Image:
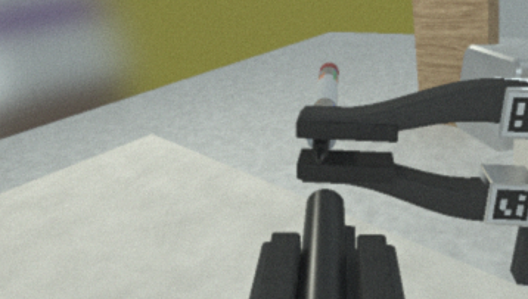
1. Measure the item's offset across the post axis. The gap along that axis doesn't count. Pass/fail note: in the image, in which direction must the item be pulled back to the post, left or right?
Left
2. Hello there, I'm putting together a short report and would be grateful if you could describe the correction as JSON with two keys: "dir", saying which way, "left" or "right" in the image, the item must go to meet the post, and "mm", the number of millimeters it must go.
{"dir": "left", "mm": 3.1}
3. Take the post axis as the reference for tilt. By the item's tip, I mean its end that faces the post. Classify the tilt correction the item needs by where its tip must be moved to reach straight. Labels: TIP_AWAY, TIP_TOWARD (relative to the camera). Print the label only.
TIP_AWAY
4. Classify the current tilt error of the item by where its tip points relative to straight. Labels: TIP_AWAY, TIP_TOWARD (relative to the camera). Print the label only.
TIP_TOWARD
